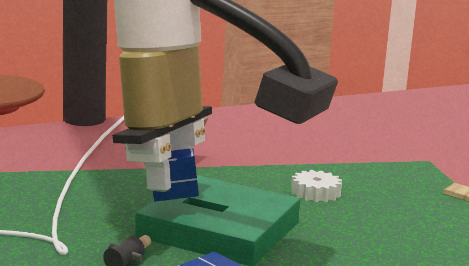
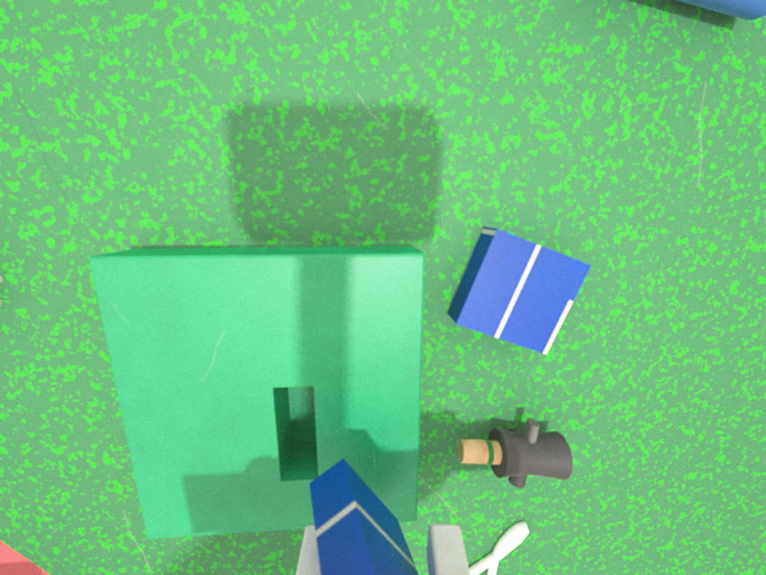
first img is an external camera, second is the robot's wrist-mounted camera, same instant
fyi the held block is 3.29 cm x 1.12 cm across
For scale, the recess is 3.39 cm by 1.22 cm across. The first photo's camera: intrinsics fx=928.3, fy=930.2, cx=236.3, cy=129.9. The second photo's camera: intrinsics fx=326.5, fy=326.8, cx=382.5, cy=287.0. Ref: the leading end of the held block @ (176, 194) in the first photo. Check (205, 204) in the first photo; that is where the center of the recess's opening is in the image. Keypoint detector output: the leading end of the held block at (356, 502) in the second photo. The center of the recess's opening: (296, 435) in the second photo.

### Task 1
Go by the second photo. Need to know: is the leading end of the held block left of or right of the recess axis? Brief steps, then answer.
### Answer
Leading end at (356, 502), recess at (296, 435)
Gap along the axis ≈ 11.2 mm
Pushed straight in, it lands at (356, 473)
Its miss has a component of 64.5 px right
Scale that way ≈ 3.12 px/mm
Offset = 64.5 / 3.12 = 20.7 mm
Answer: right

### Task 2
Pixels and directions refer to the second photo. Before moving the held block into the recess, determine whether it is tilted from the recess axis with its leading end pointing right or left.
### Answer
left

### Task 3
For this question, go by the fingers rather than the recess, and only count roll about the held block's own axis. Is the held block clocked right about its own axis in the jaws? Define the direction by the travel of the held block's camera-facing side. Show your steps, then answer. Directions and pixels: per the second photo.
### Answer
Across its leading end, its midline runs from (340, 514) to (372, 490)
Square in the fingers, that would run from (337, 507) to (374, 497)
So it's rolled about 30° left
Answer: no

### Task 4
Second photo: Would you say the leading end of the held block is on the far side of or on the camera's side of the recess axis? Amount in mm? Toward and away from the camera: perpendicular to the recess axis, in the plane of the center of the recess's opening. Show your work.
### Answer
The second photo: leading end at (356, 502), recess at (296, 435)
The first photo: leading end at (176, 194), recess at (205, 204)
Let g be the gap along the axis, d the offset away from the second photo's camera, and s the offset to the right in the second photo
s ≈ 20.7 mm
In the second photo it looks 14.3 mm out along the axis: 0.62 g + 0.78 d - 0.11 s = 14.3
In the first photo it looks 6.2 mm out along the axis: 0.92 g + 0.22 d - 0.33 s = 6.2
Solving: g = 11.2 mm, d = 12.3 mm
Answer: 12.3 mm to the far side

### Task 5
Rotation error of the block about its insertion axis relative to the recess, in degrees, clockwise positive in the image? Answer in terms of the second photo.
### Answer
-31

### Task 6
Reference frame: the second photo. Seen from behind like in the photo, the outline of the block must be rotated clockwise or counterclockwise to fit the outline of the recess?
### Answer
clockwise

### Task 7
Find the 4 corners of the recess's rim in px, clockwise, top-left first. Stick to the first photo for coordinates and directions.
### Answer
(181, 202), (189, 197), (229, 206), (222, 212)

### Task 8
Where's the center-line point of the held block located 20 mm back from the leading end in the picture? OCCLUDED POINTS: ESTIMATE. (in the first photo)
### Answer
(173, 171)

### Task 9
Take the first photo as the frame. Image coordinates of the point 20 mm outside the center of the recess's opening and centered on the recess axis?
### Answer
(206, 179)

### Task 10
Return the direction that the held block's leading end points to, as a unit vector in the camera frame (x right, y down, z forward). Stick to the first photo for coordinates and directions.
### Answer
[0.07, 0.86, 0.51]

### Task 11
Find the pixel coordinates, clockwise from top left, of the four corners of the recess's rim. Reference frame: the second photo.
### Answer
(272, 387), (313, 386), (318, 479), (280, 481)

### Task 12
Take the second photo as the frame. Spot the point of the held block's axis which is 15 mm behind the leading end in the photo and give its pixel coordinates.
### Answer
(370, 552)

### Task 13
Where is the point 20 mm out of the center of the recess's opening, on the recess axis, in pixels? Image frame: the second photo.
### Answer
(282, 487)

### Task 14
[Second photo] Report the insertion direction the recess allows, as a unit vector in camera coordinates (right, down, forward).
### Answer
[-0.07, -0.23, 0.97]

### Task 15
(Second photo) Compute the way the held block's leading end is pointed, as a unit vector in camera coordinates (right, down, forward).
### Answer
[-0.31, -0.25, 0.92]

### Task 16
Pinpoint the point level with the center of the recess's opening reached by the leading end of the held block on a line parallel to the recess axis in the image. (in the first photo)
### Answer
(175, 208)

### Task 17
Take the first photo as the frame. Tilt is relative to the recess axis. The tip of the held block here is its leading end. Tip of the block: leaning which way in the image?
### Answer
Right

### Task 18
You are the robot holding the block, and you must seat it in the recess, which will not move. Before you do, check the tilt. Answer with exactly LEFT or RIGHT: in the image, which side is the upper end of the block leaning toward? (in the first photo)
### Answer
LEFT

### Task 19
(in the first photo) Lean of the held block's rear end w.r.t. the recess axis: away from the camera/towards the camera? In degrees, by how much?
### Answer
12 deg towards

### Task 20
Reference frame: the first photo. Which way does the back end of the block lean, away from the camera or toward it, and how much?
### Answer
Toward the camera, 12 degrees.
